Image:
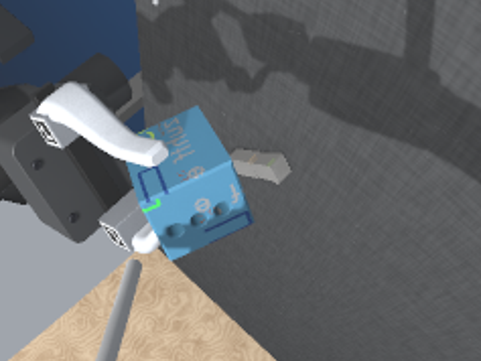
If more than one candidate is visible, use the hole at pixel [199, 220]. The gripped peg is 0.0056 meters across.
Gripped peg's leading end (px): (134, 265)
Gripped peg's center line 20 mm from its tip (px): (123, 303)
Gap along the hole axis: 11.9 mm
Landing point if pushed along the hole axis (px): (128, 243)
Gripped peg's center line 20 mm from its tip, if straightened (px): (144, 307)
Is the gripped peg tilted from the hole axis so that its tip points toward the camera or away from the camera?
Away
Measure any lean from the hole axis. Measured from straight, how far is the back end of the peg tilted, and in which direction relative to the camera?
10.6°, toward the camera
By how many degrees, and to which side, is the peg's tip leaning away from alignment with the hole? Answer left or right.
17.1 degrees, right
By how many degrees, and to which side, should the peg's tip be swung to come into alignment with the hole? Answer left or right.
17.1 degrees, left
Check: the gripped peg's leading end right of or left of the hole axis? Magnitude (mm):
Left, 26.5 mm
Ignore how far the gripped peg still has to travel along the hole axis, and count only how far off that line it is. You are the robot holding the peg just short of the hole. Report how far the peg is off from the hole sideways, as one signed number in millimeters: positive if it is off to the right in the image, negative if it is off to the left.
-26.5 mm
